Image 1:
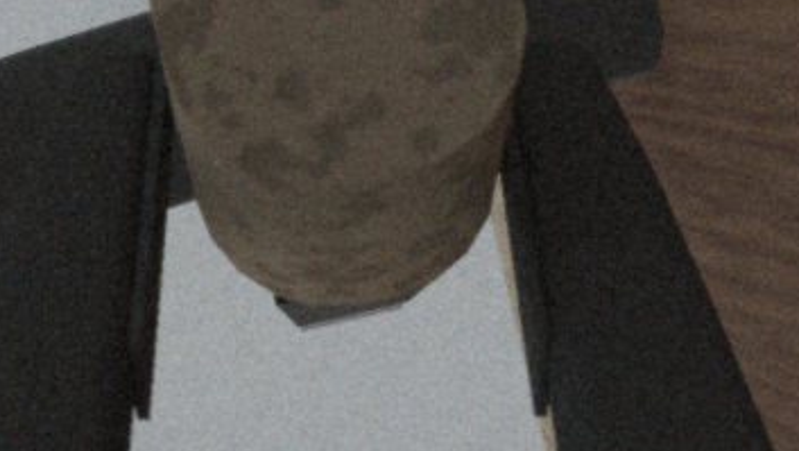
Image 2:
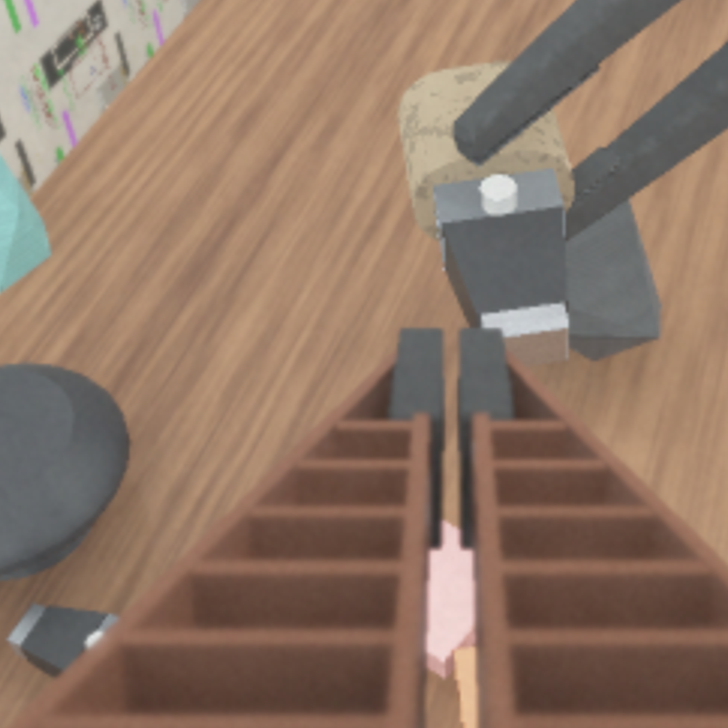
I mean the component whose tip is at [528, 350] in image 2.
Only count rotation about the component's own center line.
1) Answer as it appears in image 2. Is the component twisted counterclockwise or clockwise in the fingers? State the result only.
Clockwise
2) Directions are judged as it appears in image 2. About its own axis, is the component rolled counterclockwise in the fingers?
No
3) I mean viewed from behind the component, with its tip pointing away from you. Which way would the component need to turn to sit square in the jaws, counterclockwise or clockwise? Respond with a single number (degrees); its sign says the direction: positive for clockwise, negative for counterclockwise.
12.2
